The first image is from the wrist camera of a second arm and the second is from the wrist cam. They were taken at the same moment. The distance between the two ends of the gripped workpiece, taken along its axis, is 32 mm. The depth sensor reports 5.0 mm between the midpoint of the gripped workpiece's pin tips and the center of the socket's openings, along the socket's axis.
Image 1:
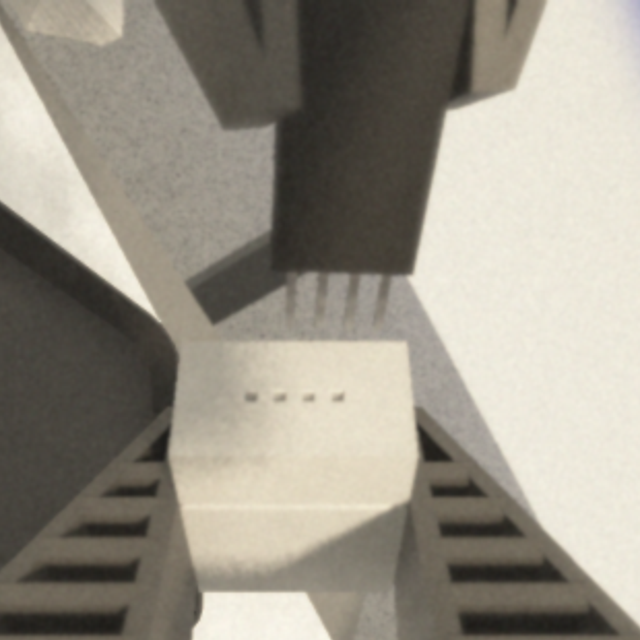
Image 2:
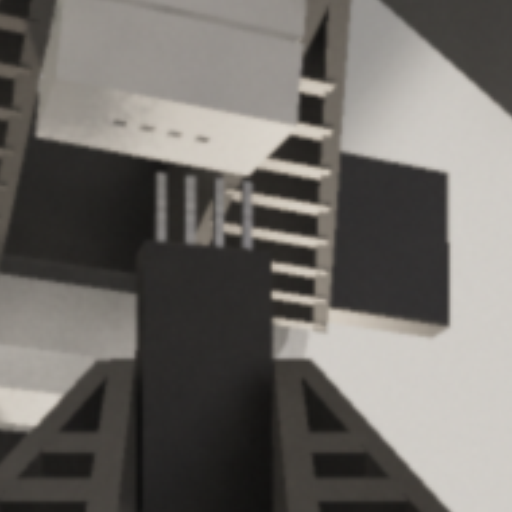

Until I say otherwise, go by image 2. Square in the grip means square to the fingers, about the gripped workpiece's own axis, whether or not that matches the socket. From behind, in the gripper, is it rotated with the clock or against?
with
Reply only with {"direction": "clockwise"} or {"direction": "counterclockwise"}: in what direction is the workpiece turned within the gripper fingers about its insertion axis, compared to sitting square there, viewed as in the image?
{"direction": "clockwise"}
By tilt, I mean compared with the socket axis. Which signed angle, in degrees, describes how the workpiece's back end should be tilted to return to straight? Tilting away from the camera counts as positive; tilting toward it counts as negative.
+3.6°
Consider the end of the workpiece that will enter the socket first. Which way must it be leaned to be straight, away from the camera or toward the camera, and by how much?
Toward the camera, 3.6°
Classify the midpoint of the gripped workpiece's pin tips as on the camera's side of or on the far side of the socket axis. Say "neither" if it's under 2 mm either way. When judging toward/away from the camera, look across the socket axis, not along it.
camera's side
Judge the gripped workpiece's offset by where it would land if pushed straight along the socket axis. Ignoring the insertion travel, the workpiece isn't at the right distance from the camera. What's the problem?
It's too close to the camera.
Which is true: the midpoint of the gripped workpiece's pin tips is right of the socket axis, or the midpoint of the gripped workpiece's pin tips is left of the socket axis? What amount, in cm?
right, 0.4 cm
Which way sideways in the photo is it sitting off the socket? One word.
right
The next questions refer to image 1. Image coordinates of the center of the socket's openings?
(293, 395)
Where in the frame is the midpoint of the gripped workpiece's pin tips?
(333, 326)
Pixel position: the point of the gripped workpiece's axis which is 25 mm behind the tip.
(370, 9)
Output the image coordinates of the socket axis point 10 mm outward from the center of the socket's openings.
(292, 311)
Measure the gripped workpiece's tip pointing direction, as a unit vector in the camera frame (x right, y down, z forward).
[-0.06, 0.62, 0.78]
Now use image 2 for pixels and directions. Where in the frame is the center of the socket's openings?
(161, 131)
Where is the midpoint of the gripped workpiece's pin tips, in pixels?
(204, 179)
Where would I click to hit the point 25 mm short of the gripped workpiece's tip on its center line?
(204, 464)
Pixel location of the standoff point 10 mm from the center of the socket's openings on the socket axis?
(151, 240)
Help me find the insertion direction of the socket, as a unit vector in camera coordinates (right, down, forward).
[0.08, -0.99, 0.09]
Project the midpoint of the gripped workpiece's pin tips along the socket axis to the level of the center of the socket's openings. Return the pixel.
(208, 124)
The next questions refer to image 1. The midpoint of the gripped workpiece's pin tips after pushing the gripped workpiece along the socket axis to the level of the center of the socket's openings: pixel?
(331, 366)
